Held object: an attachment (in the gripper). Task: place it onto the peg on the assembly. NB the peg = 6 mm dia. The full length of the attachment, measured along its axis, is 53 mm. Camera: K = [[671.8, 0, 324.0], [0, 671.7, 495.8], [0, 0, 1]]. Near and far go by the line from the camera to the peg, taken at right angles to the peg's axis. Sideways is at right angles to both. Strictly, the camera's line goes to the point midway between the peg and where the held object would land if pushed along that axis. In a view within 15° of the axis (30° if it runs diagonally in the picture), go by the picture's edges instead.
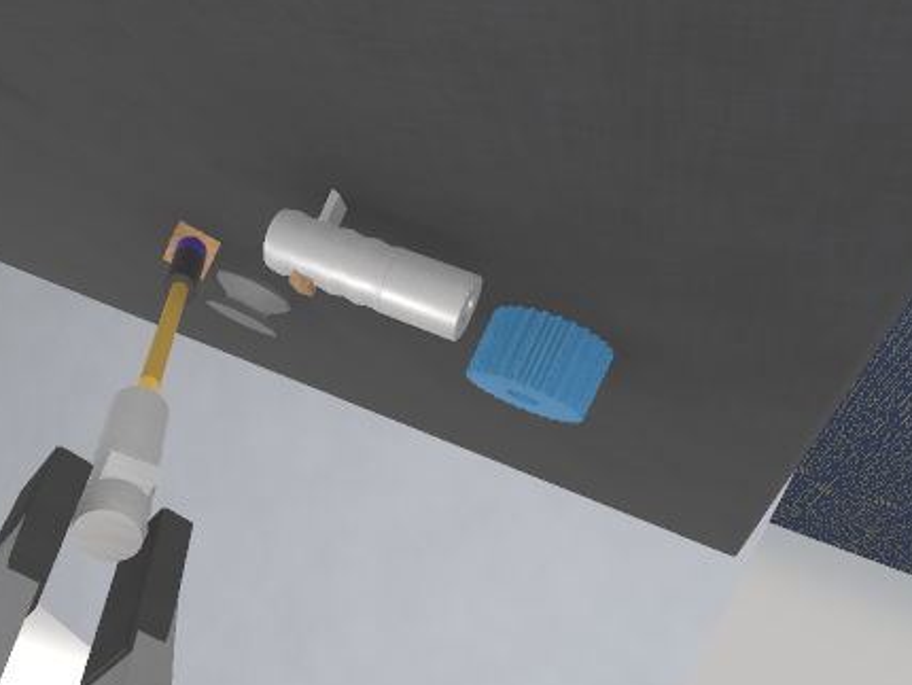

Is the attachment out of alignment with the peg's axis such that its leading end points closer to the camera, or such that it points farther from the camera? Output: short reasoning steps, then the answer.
Leading end at [139, 410]
50 mm back along its center line: [109, 527]
If it were straight, that would be at [100, 534]
The difference has a component of 8.4 px closer to the camera
At about 3.2 px/mm, that's 8.4 / 3.2 = 2.6 mm
Its tail end leans asin(2.6 / 50) = 3° that way, so its leading end points farther from the camera
Answer: Farther
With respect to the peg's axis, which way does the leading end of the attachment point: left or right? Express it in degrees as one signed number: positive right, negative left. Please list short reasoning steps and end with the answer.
Leading end at [139, 410]
50 mm back along its center line: [109, 527]
If it were straight, that would be at [100, 534]
The difference has a component of 7.0 px right
At about 4.71 px/mm, that's 7.0 / 4.71 = 1.5 mm
Its tail end leans asin(1.5 / 50) = 2° that way, so its leading end points left
Answer: -2
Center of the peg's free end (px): [148, 385]
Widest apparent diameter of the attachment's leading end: 60 px
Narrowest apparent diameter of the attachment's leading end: 48 px
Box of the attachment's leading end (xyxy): [110, 385, 169, 434]
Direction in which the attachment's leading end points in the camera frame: [-0.08, -0.62, 0.78]
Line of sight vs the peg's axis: 33°
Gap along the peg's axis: 10.5 mm
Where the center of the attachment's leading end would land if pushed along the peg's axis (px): [146, 390]
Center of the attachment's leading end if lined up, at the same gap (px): [142, 404]
